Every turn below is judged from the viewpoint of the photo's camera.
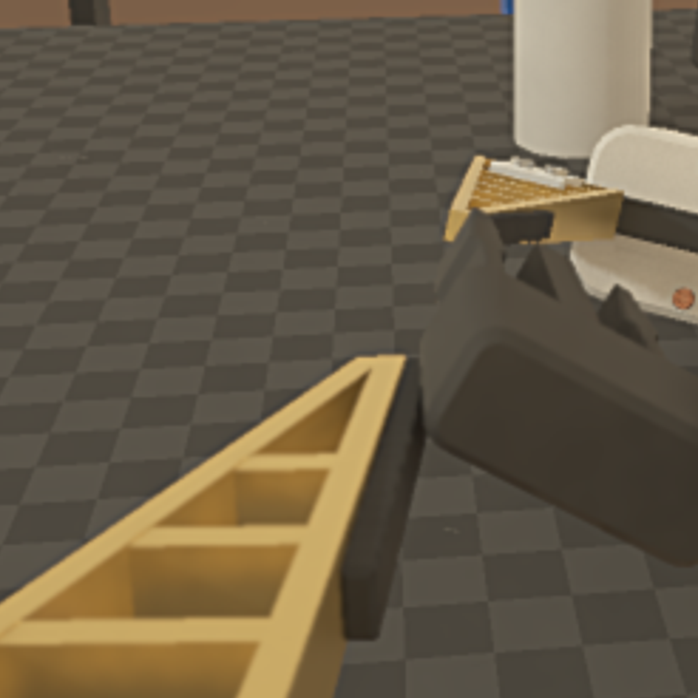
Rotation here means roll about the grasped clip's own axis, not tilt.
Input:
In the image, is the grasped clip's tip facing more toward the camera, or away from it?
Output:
away
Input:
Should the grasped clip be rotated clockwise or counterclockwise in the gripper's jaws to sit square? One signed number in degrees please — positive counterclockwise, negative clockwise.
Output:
32
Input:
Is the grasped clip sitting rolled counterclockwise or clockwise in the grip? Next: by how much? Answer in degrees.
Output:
32° clockwise
